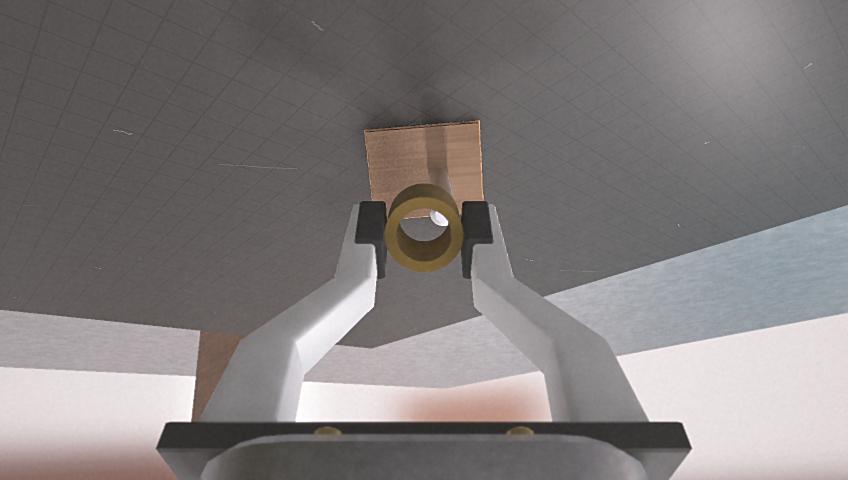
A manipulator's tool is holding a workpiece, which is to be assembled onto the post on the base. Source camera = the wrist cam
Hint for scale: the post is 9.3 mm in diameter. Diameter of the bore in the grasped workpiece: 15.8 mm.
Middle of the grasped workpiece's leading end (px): (423, 217)
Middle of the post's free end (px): (443, 214)
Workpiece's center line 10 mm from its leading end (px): (423, 226)
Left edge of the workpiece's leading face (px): (388, 217)
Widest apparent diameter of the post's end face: 17 px
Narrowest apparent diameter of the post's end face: 16 px
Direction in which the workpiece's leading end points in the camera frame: [0.00, -0.31, 0.95]
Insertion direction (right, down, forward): [0.00, -0.31, 0.95]
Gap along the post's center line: 16.1 mm
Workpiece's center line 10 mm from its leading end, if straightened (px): (423, 226)
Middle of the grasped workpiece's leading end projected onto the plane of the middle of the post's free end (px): (423, 205)
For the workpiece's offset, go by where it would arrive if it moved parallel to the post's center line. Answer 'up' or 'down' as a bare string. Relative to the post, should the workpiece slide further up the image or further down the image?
down
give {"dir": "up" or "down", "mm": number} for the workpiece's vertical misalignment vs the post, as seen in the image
{"dir": "up", "mm": 3.4}
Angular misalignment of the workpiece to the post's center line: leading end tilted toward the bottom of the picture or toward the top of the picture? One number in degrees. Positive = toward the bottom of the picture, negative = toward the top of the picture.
0
